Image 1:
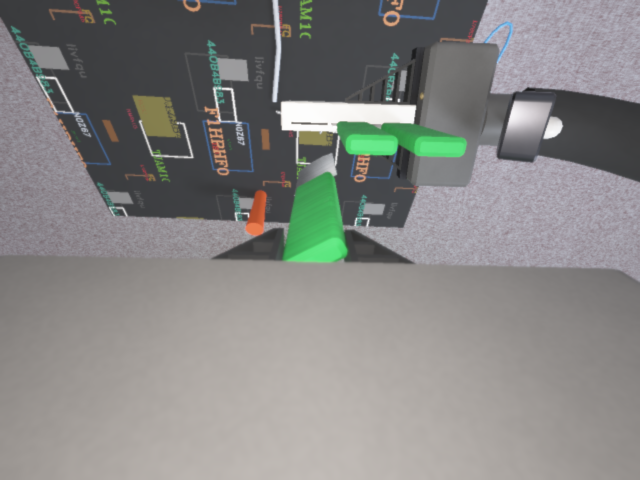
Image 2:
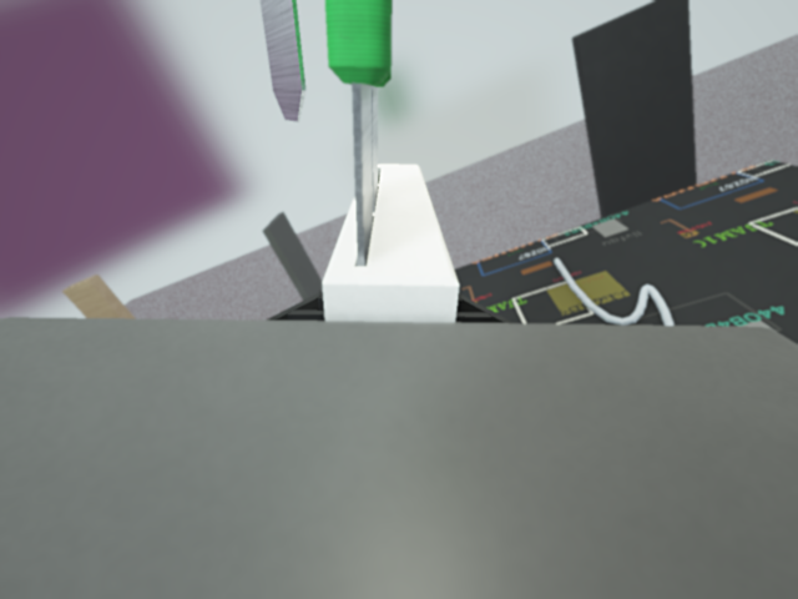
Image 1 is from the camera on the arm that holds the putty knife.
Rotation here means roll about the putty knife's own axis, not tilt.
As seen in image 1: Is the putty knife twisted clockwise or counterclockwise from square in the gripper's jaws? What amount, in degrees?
30.5° counterclockwise
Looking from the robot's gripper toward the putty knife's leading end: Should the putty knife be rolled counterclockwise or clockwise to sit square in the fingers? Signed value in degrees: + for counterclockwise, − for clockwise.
-30.5
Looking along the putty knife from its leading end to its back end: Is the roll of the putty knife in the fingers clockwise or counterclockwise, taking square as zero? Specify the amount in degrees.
30.5° clockwise
